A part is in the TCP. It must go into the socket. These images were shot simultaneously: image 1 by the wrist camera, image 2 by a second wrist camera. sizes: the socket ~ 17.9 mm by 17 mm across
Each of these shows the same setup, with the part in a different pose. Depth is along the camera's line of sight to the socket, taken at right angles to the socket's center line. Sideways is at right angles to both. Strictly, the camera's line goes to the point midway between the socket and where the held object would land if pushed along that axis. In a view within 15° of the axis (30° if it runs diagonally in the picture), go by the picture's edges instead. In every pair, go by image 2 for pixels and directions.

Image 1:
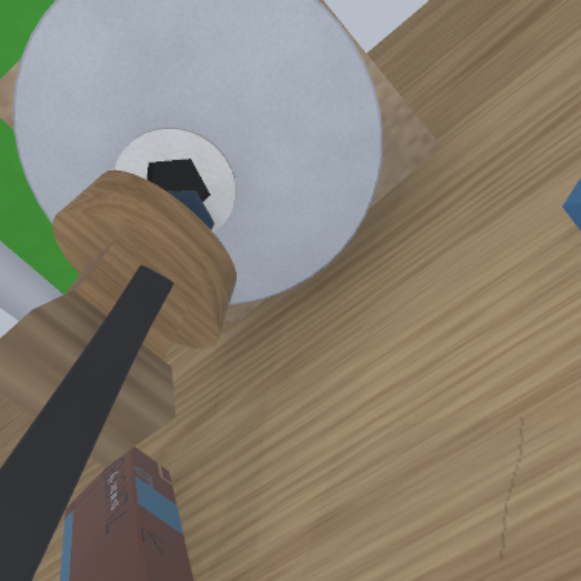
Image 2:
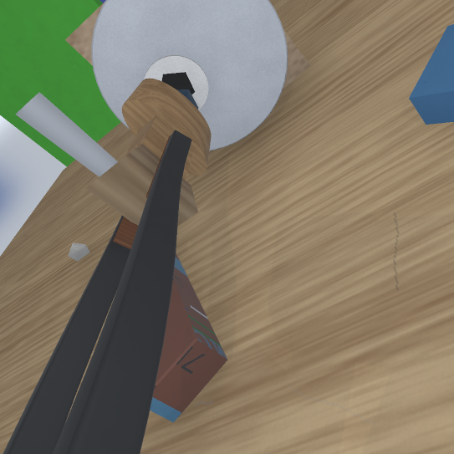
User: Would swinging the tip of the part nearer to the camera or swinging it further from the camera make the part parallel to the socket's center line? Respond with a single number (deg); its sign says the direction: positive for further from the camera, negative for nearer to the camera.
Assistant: 10.6
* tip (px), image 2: (182, 100)

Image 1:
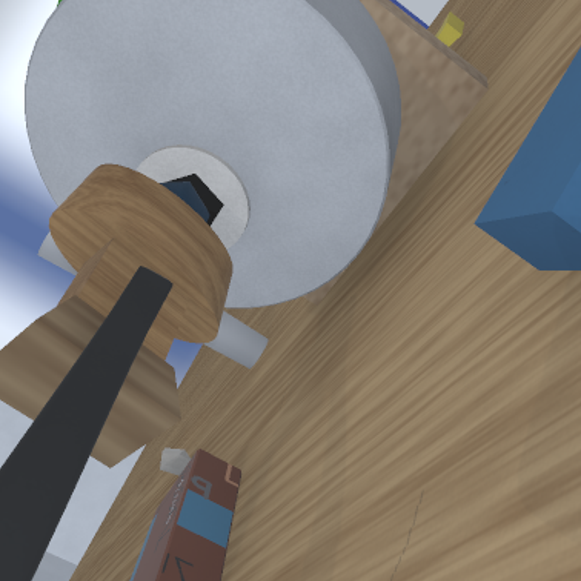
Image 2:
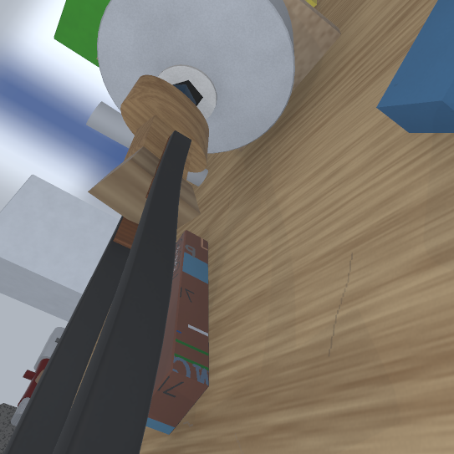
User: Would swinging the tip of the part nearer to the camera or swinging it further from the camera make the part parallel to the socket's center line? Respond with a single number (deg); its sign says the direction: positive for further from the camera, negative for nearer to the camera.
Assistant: 2.2
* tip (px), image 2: (179, 95)

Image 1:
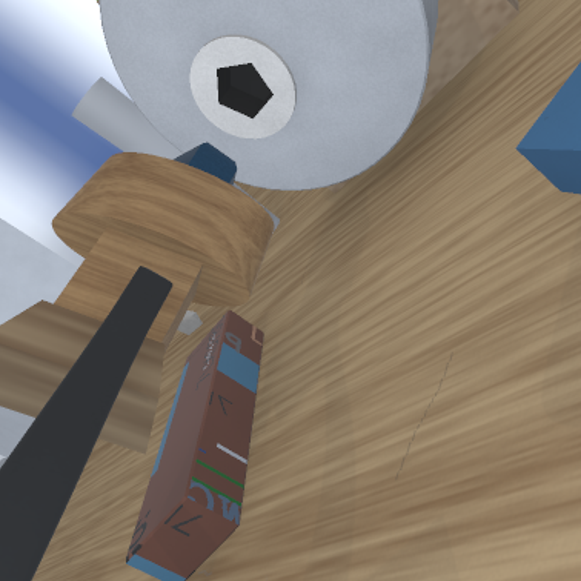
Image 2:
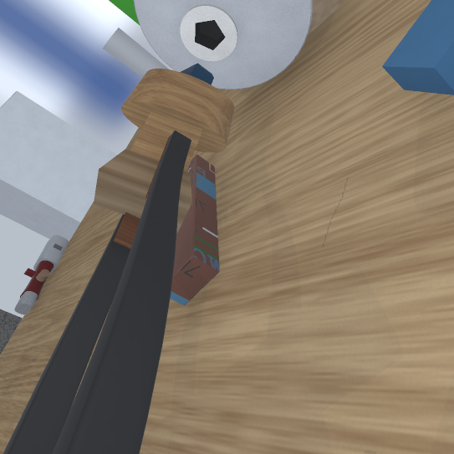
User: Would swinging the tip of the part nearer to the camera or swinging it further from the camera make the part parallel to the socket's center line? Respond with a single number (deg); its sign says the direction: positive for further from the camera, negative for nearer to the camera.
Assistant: 7.1
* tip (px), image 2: (198, 75)

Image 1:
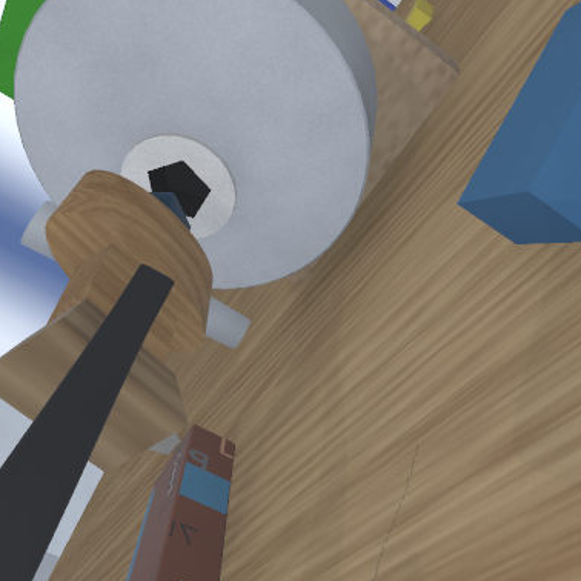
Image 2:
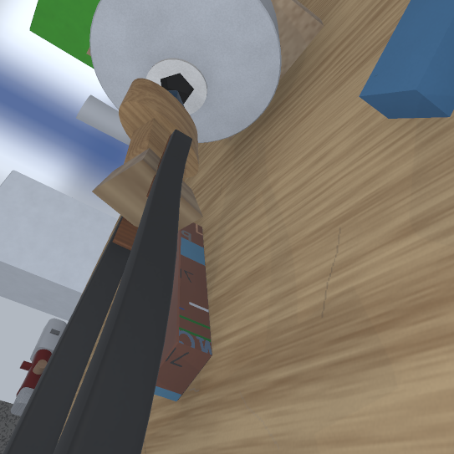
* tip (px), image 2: (168, 100)

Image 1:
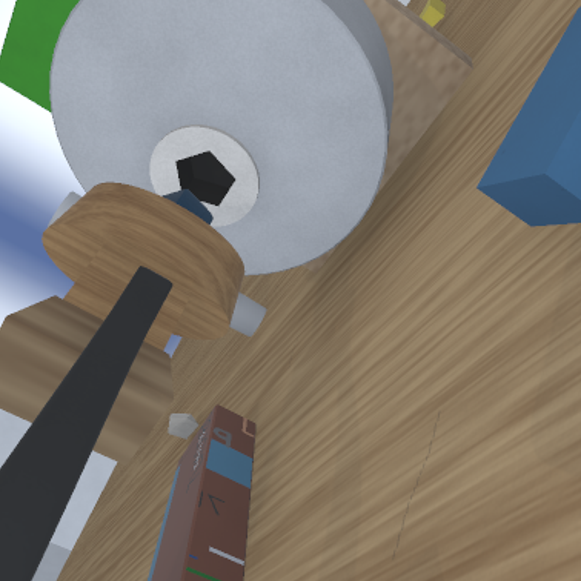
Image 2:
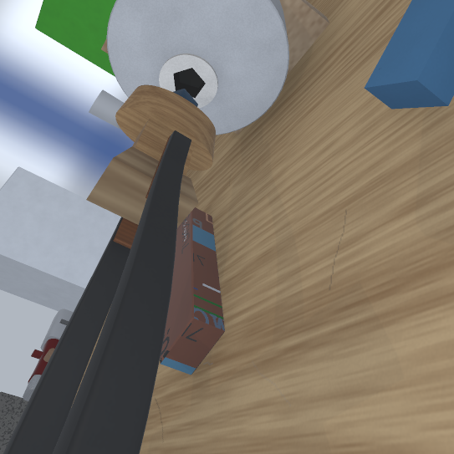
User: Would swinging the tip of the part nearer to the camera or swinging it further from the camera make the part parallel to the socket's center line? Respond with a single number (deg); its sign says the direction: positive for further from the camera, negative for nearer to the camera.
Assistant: 0.0
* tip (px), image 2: (181, 100)

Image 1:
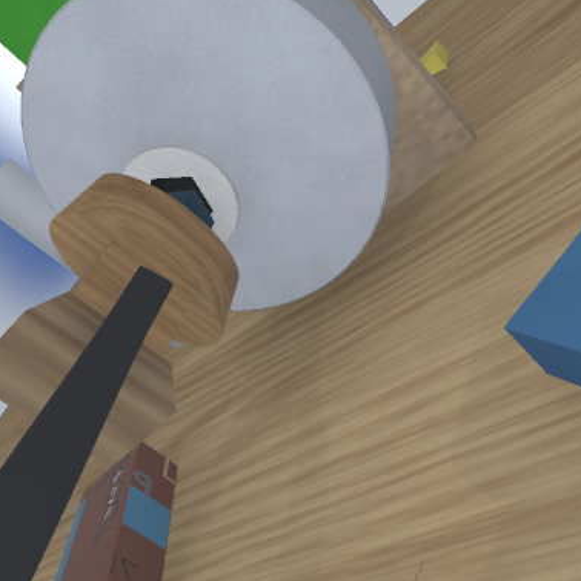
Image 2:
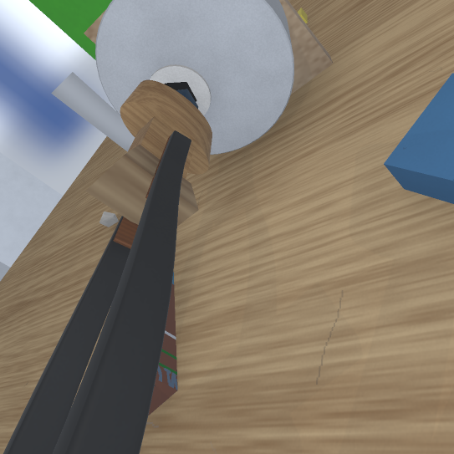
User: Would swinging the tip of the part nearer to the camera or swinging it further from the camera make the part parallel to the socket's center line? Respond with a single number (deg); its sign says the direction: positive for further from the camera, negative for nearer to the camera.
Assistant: 0.0
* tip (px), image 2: (181, 100)
